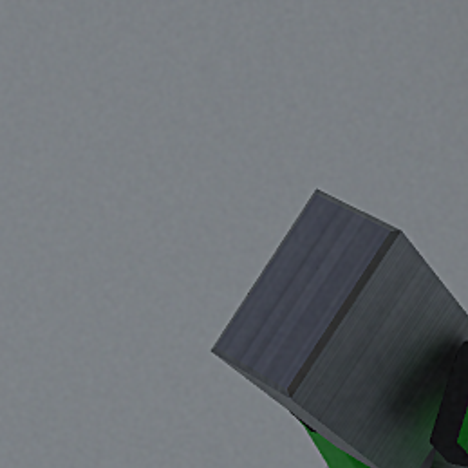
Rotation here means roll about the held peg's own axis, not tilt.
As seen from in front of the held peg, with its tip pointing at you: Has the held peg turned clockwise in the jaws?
Yes

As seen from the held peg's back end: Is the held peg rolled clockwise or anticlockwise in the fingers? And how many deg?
Anticlockwise, 17°
